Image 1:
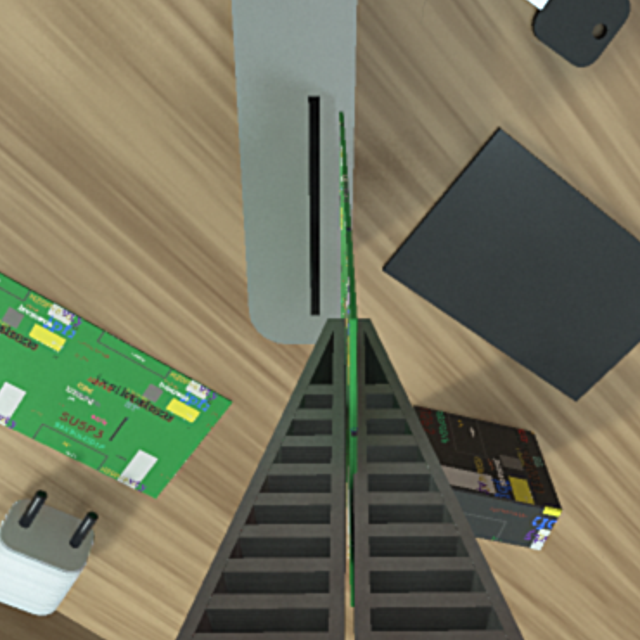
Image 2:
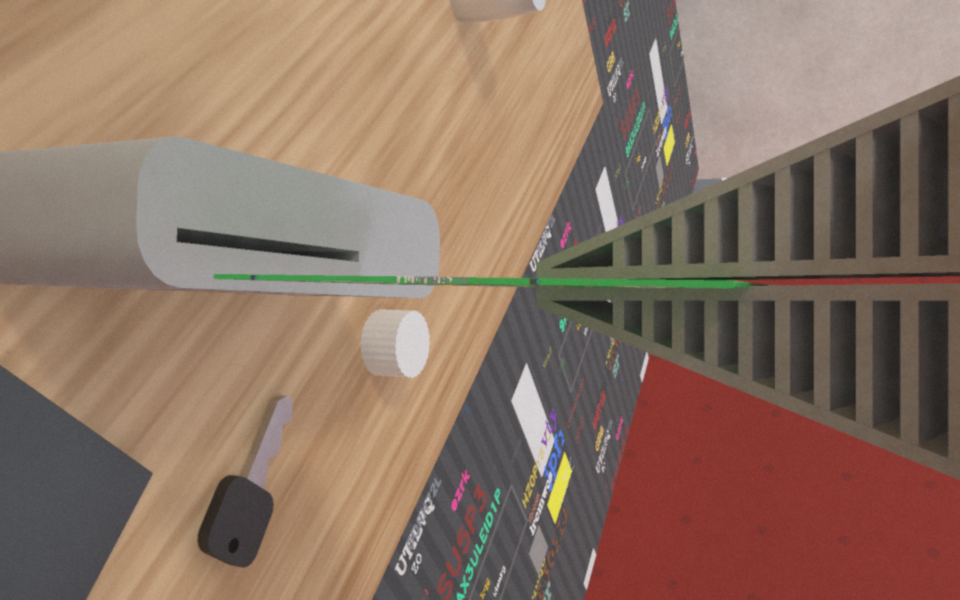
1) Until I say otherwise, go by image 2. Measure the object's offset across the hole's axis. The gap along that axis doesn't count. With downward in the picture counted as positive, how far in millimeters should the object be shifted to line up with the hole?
-7 mm

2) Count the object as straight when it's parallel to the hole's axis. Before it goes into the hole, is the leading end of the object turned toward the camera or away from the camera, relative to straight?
away
